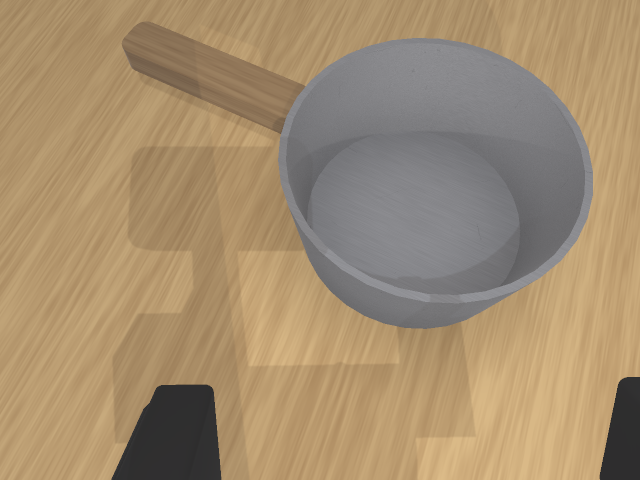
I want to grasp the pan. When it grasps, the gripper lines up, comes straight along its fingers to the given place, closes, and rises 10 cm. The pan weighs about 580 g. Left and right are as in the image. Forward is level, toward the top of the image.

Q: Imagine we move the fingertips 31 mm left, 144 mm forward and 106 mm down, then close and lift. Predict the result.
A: It swings in the fingers, since they grip too far from its center of mass.
